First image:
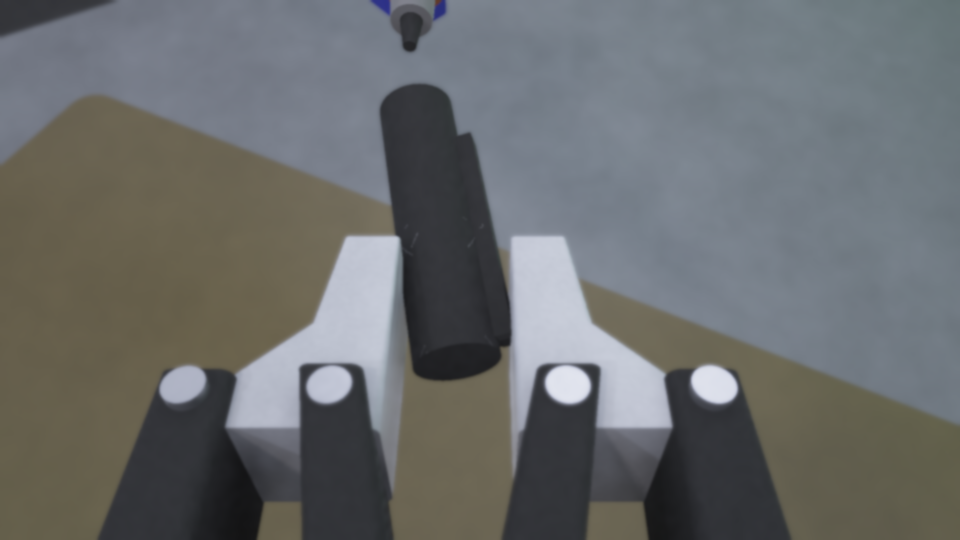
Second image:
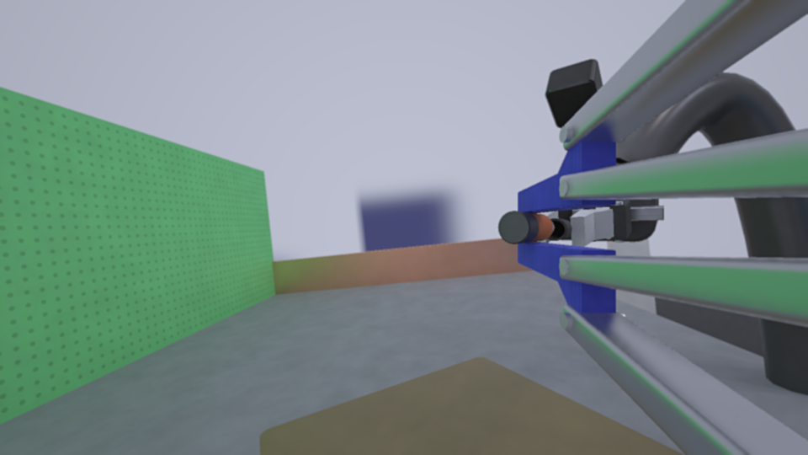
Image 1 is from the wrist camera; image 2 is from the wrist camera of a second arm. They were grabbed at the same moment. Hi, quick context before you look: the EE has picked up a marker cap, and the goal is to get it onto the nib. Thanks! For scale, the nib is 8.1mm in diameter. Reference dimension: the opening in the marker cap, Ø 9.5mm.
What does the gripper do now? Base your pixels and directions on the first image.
Tilt the marker cap's rear end 9° left, pivoting on its leading end. Move the marker cap 1.7 mm left and 0.9 mm toward the camera. Then guide it straight on.
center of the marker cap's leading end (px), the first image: (415, 109)
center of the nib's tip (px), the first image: (409, 46)
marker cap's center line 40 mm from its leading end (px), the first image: (452, 332)
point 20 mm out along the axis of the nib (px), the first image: (403, 138)
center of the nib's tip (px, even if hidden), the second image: (549, 227)
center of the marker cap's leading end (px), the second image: (554, 229)
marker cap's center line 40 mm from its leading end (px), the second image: (562, 229)
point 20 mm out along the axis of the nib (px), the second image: (561, 227)
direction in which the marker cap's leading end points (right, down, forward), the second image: [-0.52, 0.00, -0.85]
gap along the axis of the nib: 12.9 mm
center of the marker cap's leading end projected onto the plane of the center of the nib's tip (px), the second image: (546, 229)
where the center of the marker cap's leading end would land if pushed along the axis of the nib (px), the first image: (419, 51)
